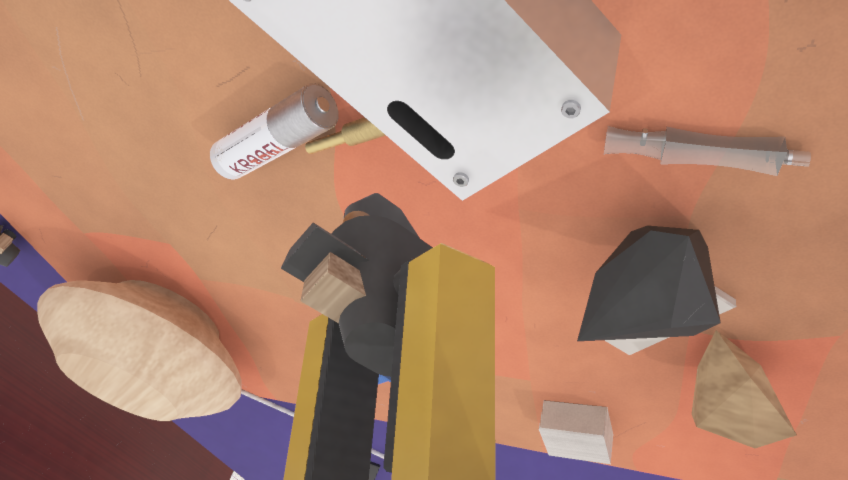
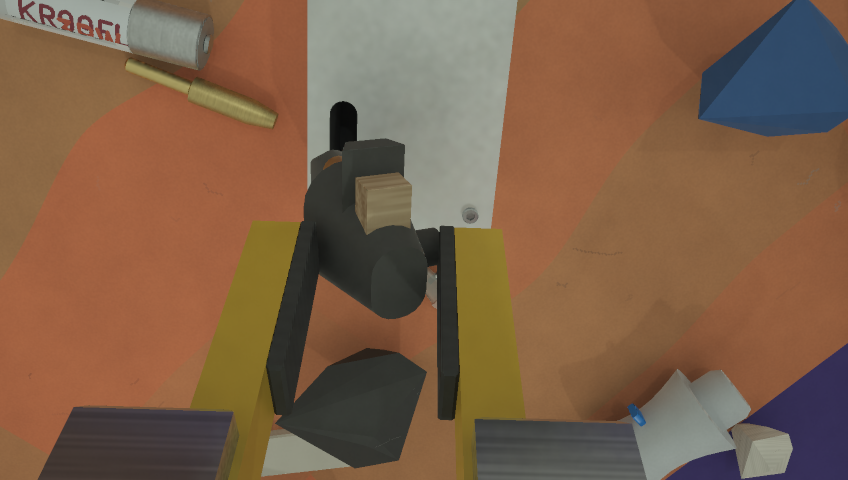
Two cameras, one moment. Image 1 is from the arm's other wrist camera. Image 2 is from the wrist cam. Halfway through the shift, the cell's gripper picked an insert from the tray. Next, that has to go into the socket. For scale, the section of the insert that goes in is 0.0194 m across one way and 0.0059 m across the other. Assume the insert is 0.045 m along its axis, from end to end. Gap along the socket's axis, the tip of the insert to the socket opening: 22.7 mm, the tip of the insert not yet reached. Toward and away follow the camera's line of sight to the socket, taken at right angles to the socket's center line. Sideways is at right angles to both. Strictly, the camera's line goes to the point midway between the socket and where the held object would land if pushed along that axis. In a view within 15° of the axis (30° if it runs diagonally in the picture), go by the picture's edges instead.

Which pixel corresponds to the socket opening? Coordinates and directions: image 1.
(421,131)

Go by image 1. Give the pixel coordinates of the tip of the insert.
(386,204)

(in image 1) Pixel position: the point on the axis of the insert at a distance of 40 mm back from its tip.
(384,329)

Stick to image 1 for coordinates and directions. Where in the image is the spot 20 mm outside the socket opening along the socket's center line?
(394,188)

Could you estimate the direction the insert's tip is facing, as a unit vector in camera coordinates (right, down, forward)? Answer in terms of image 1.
[-0.04, -0.55, 0.83]

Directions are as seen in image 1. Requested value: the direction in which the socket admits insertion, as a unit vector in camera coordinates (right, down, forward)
[0.28, -0.73, 0.62]

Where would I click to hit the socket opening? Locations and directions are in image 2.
(343,143)

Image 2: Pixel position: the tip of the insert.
(316,176)

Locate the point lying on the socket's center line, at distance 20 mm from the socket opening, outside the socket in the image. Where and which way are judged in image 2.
(332,168)

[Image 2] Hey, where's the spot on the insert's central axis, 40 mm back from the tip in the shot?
(387,268)

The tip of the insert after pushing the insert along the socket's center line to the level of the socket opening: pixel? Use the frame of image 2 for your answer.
(330,146)

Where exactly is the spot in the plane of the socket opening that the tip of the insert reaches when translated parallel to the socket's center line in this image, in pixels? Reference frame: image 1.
(416,139)

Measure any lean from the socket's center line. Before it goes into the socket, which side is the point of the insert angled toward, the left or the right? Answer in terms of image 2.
It's angled toward the left.

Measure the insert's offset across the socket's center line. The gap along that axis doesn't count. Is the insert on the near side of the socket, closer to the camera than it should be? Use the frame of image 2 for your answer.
No

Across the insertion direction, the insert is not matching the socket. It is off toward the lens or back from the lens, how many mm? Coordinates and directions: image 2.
Back from the lens, 2.0 mm.

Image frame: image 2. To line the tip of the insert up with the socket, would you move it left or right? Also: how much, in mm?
Right, 2.3 mm

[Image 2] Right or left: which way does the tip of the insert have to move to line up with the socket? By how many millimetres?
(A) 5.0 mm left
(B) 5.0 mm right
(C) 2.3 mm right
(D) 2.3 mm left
C

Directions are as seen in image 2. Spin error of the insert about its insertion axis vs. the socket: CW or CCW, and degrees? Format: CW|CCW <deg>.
CCW 1.8

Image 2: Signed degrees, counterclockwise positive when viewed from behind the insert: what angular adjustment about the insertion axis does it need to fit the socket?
-1.8
